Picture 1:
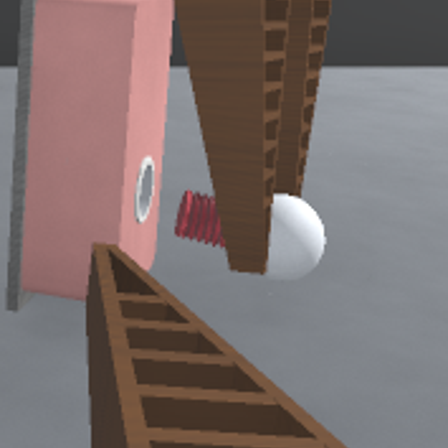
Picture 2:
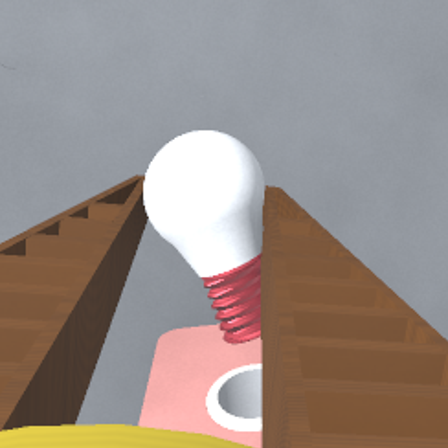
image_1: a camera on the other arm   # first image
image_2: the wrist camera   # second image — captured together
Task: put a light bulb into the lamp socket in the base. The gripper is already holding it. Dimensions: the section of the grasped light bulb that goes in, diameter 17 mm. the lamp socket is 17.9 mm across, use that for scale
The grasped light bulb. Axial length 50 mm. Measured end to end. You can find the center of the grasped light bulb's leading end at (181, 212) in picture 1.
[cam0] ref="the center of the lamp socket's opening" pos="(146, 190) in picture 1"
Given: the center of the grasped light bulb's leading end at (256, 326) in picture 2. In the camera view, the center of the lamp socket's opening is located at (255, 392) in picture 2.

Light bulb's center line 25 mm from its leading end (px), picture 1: (251, 230)
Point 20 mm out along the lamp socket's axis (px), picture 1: (203, 198)
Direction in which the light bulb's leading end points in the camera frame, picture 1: [-0.97, -0.25, -0.06]
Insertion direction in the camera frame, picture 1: [-0.96, -0.11, 0.27]
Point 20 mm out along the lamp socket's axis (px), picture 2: (250, 312)
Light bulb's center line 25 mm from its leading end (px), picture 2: (220, 230)
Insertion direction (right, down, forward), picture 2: [0.05, 0.99, 0.13]
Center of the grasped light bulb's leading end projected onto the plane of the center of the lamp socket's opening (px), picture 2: (259, 376)
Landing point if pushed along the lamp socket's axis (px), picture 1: (144, 207)
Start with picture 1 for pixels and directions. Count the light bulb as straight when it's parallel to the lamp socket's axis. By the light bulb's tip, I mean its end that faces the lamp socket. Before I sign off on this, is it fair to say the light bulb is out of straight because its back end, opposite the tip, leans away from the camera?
Yes
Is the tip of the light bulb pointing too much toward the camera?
Yes
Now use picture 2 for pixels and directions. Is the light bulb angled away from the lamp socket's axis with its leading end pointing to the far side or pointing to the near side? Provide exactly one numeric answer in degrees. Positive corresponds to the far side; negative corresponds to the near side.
-11.3
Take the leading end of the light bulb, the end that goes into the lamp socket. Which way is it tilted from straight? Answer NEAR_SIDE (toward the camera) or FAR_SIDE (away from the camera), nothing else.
NEAR_SIDE
